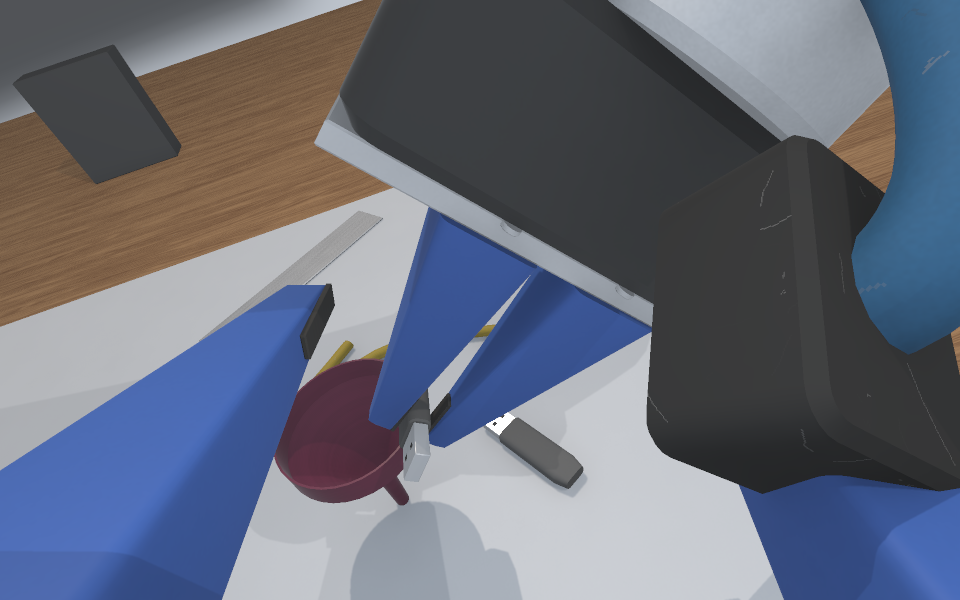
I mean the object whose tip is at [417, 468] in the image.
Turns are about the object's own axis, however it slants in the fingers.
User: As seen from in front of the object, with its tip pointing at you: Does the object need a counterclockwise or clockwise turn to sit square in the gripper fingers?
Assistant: Clockwise

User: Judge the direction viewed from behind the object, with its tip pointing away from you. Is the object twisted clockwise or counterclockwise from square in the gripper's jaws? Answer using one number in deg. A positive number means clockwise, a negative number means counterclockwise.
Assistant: 12
